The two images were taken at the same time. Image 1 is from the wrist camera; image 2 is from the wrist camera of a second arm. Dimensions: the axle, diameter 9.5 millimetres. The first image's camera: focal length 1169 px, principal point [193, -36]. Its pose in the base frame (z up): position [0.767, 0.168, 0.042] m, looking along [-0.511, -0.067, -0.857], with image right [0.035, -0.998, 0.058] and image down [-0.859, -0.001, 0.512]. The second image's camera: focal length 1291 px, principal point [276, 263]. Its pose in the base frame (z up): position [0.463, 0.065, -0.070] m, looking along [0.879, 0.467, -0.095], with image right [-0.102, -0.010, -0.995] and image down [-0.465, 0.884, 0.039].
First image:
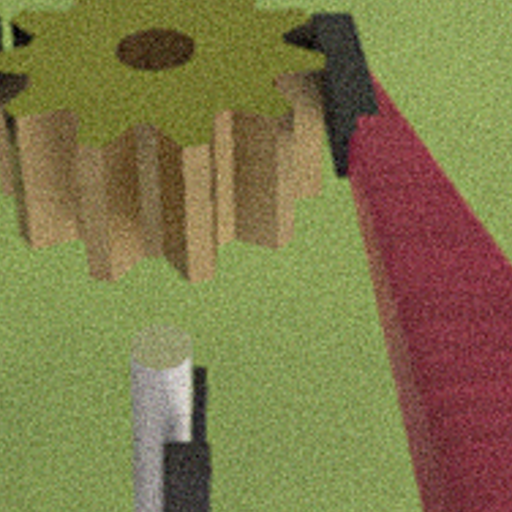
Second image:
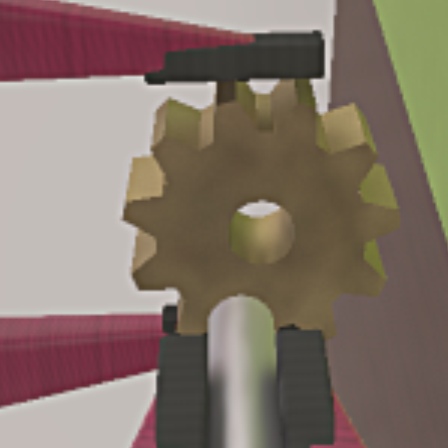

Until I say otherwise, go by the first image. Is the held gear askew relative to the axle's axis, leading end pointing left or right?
right
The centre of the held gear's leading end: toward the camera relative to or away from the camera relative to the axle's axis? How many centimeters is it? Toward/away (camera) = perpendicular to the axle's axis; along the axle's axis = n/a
away, 0.40 cm
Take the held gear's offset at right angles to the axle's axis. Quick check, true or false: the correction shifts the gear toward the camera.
True
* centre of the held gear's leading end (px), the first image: [162, 173]
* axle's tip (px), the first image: [161, 346]
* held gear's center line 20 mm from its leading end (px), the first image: [156, 56]
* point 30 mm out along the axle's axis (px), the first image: [161, 191]
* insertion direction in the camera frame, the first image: [-0.01, 0.89, 0.46]
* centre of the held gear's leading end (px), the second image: [261, 233]
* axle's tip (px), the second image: [241, 324]
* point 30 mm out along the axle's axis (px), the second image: [237, 235]
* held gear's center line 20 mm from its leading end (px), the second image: [257, 190]
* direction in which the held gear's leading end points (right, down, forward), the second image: [0.04, 0.41, -0.91]
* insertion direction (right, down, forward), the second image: [0.04, 0.45, -0.89]
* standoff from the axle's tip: 3.00 cm
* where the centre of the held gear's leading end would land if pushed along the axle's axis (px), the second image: [268, 322]
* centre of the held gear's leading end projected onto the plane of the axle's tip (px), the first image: [162, 327]
